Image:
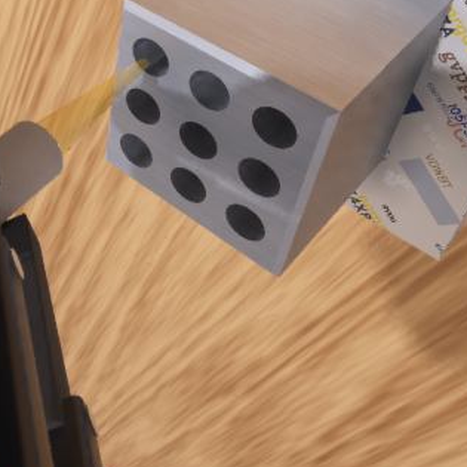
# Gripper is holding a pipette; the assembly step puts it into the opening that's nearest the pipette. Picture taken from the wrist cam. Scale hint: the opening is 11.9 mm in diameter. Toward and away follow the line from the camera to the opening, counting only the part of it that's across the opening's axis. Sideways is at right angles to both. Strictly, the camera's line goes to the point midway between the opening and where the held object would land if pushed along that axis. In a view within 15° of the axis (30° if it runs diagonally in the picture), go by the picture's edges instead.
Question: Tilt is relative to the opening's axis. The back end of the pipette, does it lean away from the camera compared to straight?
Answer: No
